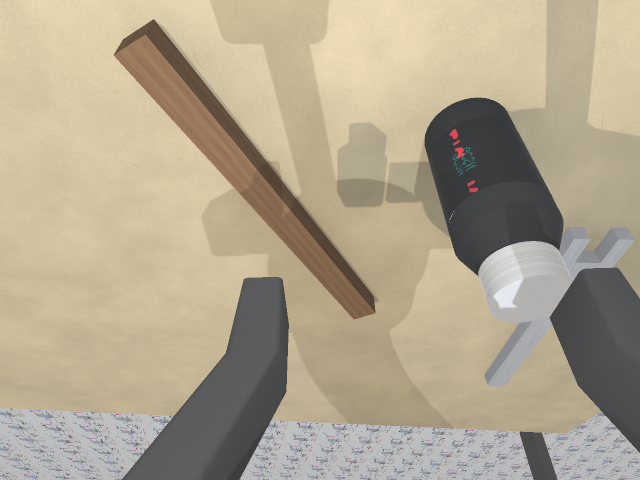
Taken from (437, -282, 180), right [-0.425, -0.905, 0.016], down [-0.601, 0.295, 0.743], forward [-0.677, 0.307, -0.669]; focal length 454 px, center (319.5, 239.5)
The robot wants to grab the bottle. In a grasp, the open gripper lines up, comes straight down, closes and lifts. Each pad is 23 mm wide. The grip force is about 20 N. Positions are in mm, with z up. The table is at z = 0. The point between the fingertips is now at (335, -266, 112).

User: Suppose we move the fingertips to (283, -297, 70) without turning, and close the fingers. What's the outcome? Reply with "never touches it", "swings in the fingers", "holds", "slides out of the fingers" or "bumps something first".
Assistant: holds

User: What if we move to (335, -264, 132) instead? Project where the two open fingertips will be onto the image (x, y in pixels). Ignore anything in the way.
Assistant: (277, 378) and (589, 370)

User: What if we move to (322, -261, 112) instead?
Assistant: (292, 330) and (548, 323)

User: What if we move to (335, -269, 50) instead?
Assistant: (299, 155) and (506, 149)

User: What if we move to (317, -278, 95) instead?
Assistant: (350, 276) and (589, 269)

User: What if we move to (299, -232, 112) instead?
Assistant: (248, 381) and (463, 375)

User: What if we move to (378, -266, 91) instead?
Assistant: (200, 133) and (517, 124)

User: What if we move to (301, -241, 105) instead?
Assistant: (270, 354) and (485, 348)

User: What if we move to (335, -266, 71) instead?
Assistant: (290, 198) and (516, 191)
